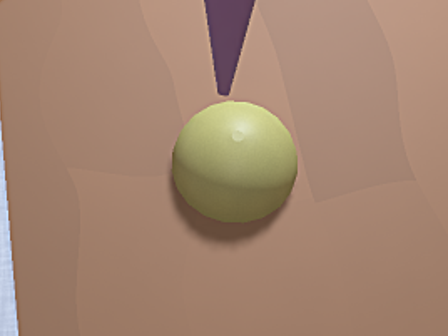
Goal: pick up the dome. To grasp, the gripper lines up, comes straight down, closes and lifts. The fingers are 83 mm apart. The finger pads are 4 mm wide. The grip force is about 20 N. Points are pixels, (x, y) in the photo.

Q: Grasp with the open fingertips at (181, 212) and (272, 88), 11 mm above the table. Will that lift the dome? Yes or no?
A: Yes
